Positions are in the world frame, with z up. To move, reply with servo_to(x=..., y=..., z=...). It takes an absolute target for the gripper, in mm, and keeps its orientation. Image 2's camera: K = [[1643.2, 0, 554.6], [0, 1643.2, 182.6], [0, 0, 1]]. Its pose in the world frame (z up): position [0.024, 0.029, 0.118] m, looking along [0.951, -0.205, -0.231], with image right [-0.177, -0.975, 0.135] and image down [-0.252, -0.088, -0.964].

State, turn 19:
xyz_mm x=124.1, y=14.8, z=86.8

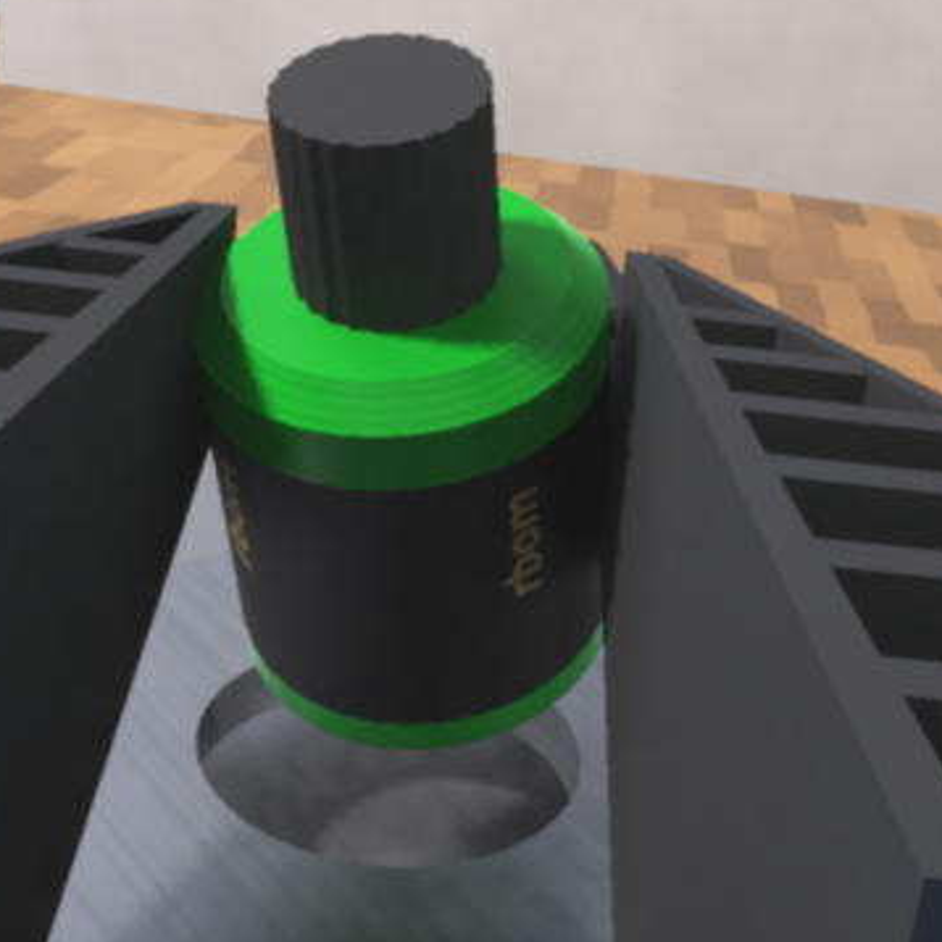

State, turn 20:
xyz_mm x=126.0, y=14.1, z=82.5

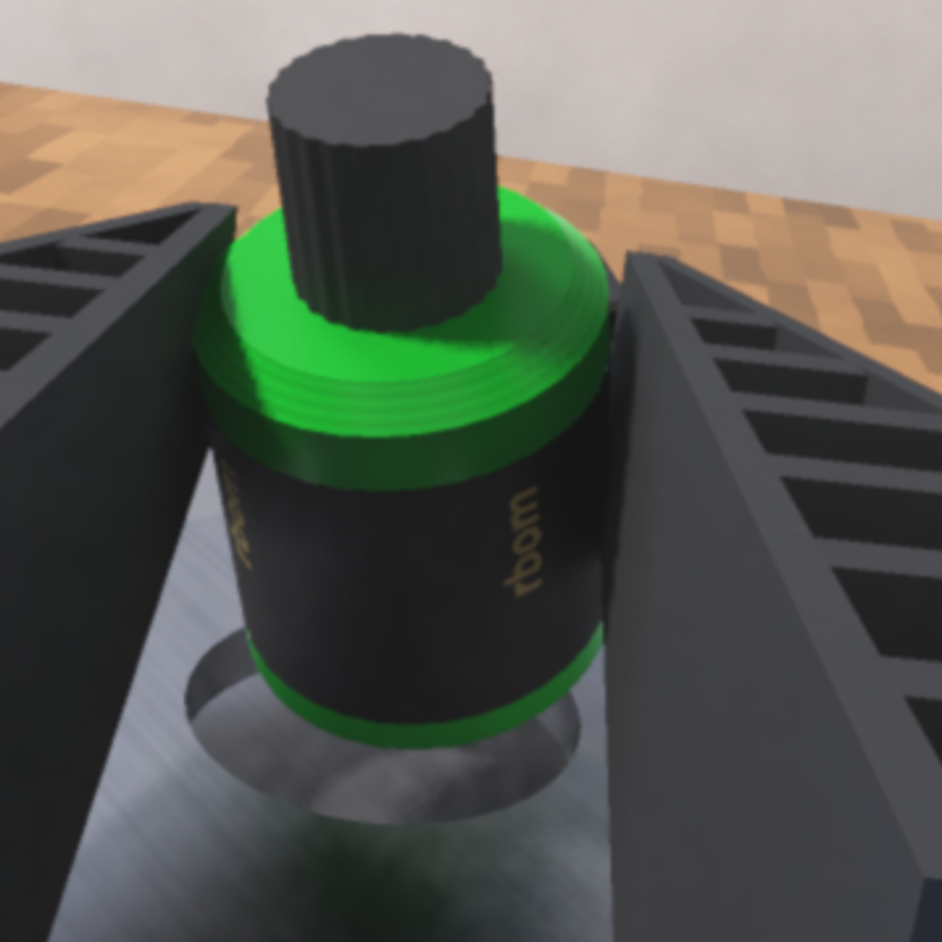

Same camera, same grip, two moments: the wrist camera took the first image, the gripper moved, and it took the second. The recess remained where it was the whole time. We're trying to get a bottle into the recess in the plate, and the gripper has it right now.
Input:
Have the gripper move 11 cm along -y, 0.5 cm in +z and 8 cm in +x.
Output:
servo_to(x=206.0, y=-95.9, z=87.5)
